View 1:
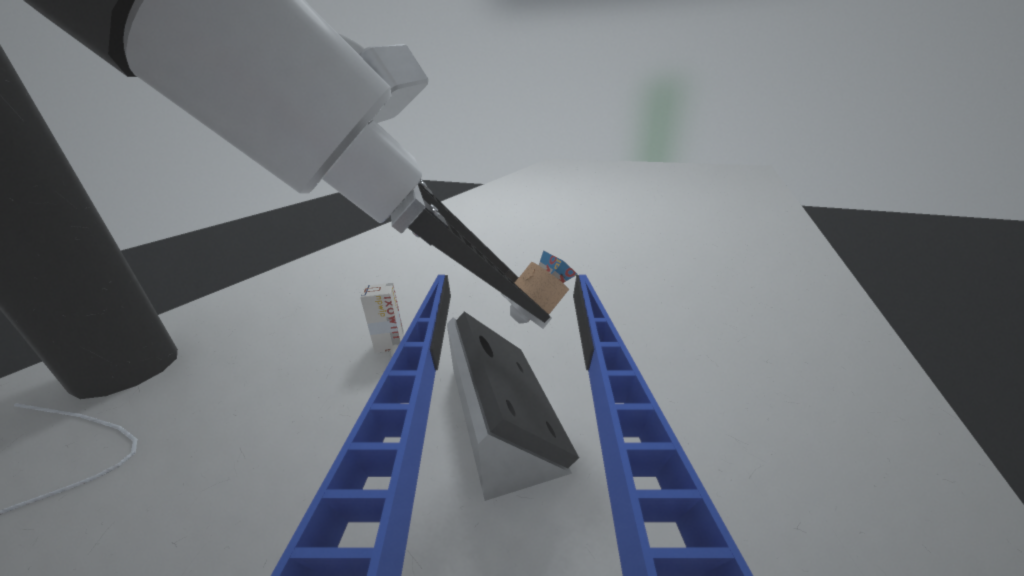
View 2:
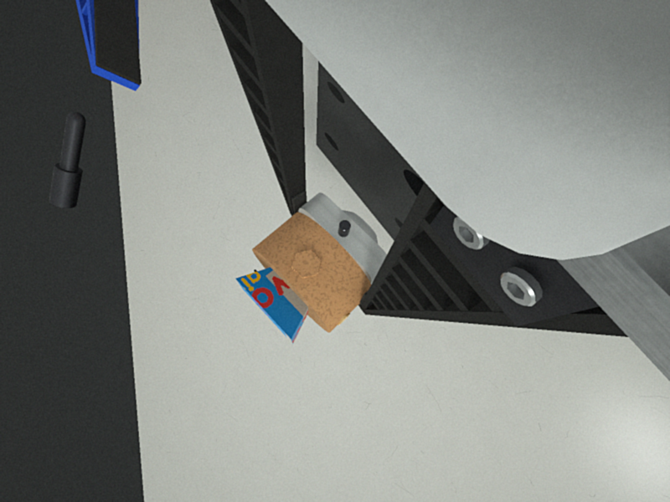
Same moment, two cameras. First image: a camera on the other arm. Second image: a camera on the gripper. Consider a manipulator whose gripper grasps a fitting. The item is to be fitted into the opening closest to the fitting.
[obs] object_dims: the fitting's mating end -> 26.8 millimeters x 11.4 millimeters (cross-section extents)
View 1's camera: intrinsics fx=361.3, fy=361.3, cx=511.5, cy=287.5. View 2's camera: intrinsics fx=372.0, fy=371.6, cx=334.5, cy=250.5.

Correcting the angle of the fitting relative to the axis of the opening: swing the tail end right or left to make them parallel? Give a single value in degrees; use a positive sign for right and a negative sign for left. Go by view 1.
5
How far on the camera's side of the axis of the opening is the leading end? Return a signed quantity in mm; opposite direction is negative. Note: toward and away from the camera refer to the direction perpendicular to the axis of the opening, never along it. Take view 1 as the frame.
2.7
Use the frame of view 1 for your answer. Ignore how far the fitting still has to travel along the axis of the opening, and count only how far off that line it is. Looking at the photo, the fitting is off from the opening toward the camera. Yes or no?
Yes
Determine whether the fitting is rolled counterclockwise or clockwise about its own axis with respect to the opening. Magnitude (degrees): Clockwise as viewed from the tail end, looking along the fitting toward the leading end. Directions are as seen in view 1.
0°
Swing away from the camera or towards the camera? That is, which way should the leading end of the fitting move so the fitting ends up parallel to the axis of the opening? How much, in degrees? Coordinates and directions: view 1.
away, 7°
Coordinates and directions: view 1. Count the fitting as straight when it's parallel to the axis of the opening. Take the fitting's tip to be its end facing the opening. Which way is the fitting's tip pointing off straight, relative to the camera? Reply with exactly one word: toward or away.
toward
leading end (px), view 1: (514, 319)
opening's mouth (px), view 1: (486, 346)
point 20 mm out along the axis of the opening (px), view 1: (504, 326)
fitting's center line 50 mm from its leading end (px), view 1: (557, 264)
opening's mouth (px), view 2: (423, 193)
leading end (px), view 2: (363, 224)
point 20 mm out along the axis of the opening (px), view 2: (387, 217)
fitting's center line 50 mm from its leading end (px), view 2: (270, 307)
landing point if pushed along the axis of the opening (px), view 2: (419, 187)
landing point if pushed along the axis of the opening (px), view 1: (487, 348)
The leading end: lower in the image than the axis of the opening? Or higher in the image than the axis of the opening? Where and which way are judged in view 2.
higher
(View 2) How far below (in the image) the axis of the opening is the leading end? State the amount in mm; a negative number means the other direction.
-3.1
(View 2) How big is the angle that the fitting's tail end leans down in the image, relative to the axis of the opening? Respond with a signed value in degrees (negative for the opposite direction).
8
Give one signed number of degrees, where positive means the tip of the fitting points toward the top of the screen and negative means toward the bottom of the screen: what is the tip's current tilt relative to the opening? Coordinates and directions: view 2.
8
